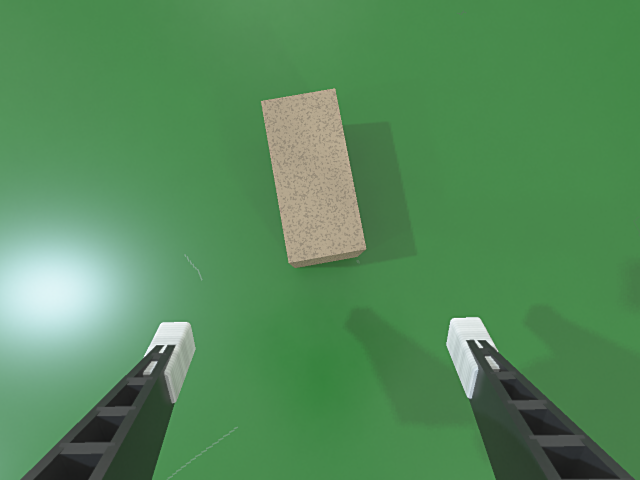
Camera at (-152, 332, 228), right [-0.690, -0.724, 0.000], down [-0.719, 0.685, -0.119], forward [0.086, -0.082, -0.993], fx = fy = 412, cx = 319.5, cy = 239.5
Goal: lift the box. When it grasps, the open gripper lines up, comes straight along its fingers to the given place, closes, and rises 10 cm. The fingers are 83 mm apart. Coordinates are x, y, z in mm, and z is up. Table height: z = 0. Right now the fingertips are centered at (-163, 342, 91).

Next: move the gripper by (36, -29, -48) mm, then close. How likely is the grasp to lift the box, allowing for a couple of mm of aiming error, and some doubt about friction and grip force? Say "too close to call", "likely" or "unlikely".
likely

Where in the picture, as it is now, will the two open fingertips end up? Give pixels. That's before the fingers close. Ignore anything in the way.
(221, 219) and (403, 216)

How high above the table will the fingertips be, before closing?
43 mm

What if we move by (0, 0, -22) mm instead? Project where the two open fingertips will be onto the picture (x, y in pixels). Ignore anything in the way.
(211, 329) and (430, 326)

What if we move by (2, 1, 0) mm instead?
(187, 333) and (442, 329)

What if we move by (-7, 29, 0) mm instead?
(140, 415) and (400, 411)

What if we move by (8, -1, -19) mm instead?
(198, 312) and (419, 309)
